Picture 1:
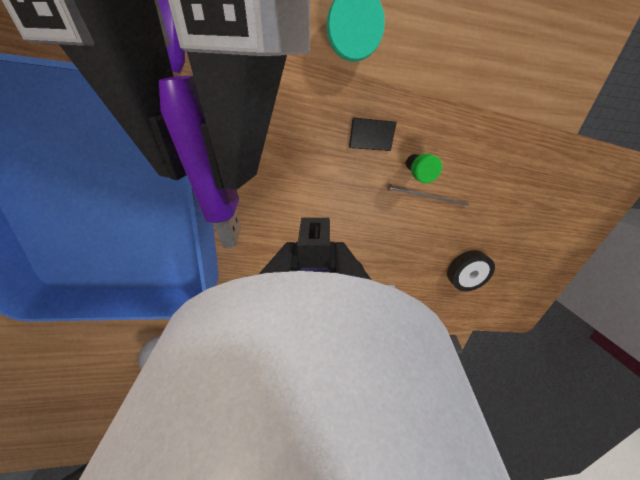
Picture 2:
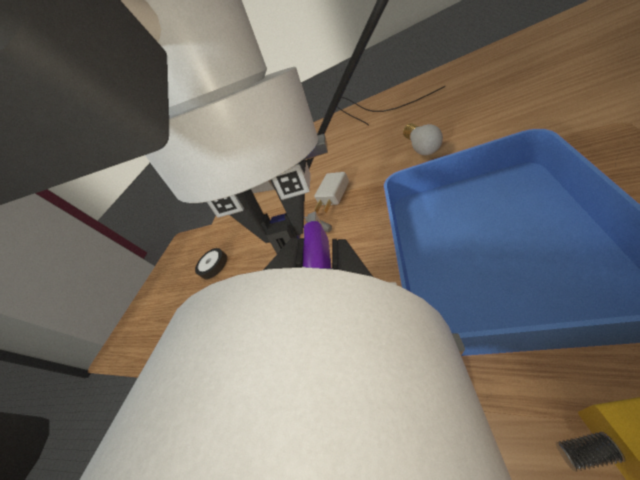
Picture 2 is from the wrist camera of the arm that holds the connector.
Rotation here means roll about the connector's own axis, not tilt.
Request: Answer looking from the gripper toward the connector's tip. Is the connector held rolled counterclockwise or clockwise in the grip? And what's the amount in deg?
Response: 23° counterclockwise
